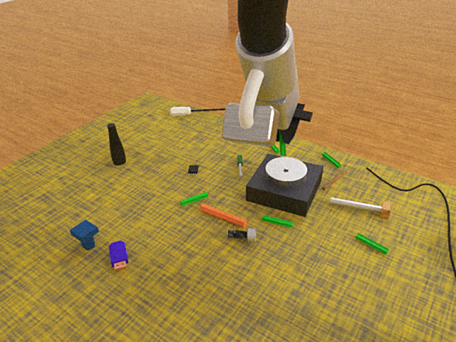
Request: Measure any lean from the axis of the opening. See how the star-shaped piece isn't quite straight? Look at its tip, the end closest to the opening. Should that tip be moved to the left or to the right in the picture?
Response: Left

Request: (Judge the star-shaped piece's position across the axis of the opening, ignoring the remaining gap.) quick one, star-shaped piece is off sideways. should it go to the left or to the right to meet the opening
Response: to the right
